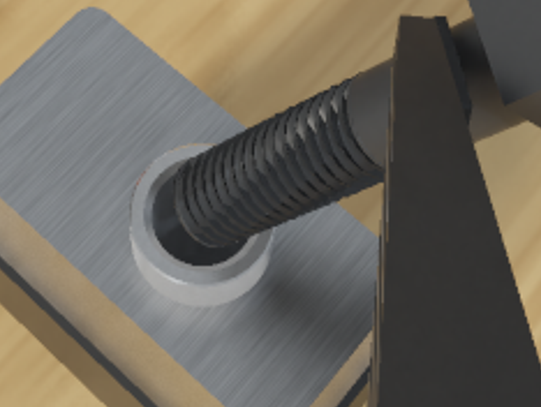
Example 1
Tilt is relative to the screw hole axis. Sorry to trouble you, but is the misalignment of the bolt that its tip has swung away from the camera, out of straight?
No

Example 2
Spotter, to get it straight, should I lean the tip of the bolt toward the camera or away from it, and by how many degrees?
Away from the camera, 2°

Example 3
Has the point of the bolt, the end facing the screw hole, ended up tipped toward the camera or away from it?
Toward the camera

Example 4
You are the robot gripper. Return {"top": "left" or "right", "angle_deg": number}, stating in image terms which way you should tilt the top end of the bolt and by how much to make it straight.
{"top": "left", "angle_deg": 37}

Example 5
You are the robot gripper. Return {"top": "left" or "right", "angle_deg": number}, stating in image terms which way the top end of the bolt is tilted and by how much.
{"top": "right", "angle_deg": 37}

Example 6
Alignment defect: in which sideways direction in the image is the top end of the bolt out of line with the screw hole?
Right

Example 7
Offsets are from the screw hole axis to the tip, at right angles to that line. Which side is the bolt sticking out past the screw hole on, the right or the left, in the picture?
right

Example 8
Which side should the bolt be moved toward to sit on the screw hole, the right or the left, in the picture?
left
